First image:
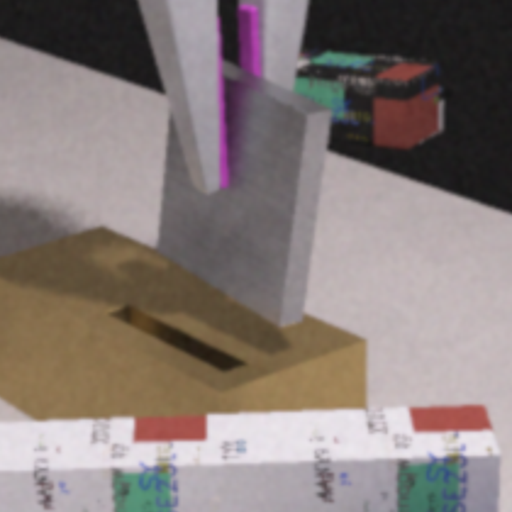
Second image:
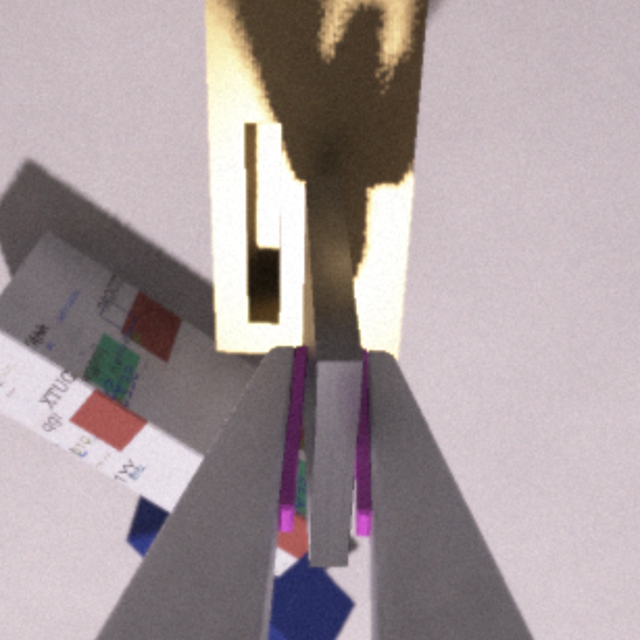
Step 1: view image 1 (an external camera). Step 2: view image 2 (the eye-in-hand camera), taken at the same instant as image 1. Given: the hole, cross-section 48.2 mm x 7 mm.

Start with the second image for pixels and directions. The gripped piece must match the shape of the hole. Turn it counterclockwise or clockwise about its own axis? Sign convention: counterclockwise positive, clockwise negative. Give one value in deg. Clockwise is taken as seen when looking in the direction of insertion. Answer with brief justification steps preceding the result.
Across its leading end, its midline runs from [302, 275] to [334, 275]
Matched to the hole, that would run from [302, 275] to [334, 275]
So it's rolled about 0°
Final answer: 0

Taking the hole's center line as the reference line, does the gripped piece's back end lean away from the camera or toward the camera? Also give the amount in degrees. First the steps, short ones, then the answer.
If it were straight, the gripped piece would be seen about 31° from end-on
It's seen about 37° from end-on
Its back end leans 37 - 31 = 6° away from the camera, so its leading end points toward the camera
Final answer: 6° away

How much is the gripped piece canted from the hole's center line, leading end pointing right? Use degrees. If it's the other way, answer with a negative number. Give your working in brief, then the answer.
Leading end at [318, 275]
50 mm back along its center line: [333, 470]
If it were straight, that would be at [306, 443]
The difference has a component of 32.2 px right
At about 6.52 px/mm, that's 32.2 / 6.52 = 4.9 mm
Its back end leans asin(4.9 / 50) = 6° that way, so its leading end points left
Final answer: -6

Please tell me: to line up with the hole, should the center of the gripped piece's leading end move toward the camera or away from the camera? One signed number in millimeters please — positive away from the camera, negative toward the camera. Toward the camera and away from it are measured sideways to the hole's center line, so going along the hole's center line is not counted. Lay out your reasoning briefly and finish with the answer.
The second image: leading end at [318, 275], hole at [263, 229]
The first image: leading end at [226, 285], hole at [174, 336]
Let g be the gap along the axis, d the offset away from the second image's camera, and s the offset to the right in the second image
s ≈ 13.0 mm
In the second image it looks 6.9 mm out along the axis: 0.47 g + 0.88 d - 0.07 s = 6.9
In the first image it looks 11.3 mm out along the axis: 0.92 g - 0.35 d + 0.19 s = 11.3
Solving: g = 10.8 mm, d = 3.1 mm
Final answer: -3.1
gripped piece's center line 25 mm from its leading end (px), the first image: [237, 187]
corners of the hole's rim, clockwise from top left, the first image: [106, 312], [129, 304], [249, 362], [224, 371]
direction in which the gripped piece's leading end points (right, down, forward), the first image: [0.00, 0.87, 0.50]
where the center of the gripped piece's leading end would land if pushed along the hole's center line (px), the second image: [320, 250]
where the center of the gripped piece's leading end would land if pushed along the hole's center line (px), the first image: [228, 327]

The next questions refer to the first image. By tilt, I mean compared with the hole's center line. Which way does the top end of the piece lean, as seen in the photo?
Right

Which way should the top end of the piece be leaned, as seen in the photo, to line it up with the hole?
Left
